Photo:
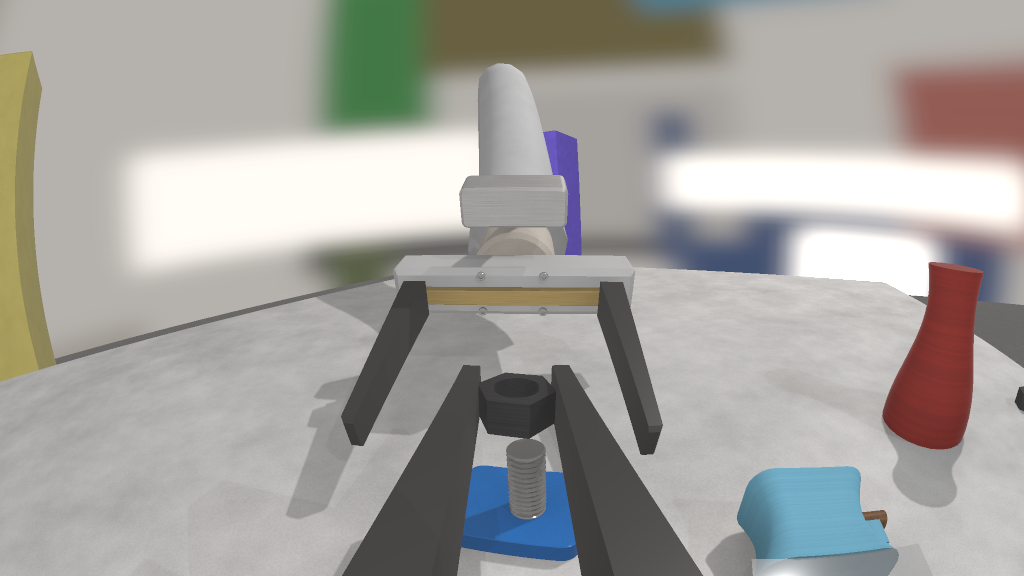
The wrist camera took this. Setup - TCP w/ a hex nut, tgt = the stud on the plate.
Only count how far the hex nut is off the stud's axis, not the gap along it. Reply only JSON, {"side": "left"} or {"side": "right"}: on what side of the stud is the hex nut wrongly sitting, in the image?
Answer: {"side": "left"}
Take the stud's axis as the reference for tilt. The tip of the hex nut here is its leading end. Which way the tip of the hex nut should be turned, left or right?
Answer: It should be turned to the right.
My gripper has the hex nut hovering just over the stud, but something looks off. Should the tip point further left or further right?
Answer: Further right.
